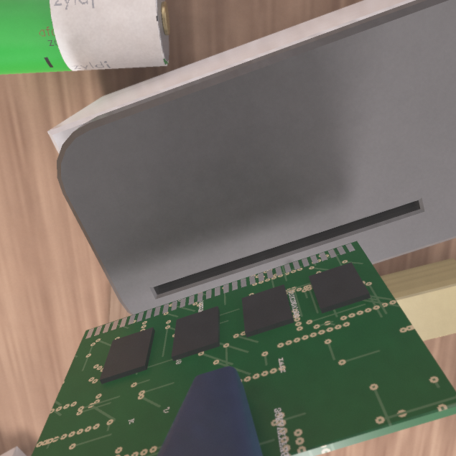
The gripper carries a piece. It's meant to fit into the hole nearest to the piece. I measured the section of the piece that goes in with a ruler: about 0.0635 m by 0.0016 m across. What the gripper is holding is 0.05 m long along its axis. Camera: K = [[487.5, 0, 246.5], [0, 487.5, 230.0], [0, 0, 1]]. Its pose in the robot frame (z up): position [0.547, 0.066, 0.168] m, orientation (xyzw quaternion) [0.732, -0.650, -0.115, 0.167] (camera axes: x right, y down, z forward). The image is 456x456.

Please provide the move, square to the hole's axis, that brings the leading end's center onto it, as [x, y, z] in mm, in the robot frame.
[8.0, -14.1, 0.0]
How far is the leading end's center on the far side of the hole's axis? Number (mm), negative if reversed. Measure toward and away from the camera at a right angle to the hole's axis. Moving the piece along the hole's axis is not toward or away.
4.3
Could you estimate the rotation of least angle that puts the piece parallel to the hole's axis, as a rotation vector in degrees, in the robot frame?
[0, -1, 0]
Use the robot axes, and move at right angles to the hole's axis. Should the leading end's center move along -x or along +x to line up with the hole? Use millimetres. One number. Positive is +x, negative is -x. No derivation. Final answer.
8.0
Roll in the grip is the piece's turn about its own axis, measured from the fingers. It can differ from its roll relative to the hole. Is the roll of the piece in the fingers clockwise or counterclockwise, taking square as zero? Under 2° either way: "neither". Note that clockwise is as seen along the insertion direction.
neither
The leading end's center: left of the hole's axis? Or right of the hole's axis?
left
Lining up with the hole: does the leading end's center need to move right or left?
right
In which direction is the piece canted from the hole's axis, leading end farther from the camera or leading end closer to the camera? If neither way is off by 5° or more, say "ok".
ok
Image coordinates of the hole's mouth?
(284, 250)
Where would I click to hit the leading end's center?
(219, 289)
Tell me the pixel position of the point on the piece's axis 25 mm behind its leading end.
(220, 359)
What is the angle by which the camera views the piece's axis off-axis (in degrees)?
29.3°
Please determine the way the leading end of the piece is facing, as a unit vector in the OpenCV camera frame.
[-0.06, -0.38, 0.92]
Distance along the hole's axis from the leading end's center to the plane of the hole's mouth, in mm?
6.5 mm
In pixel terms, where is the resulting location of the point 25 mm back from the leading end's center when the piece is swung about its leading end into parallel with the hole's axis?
(219, 361)
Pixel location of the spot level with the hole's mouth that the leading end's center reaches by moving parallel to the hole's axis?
(219, 275)
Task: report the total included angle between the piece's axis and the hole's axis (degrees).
0.9°
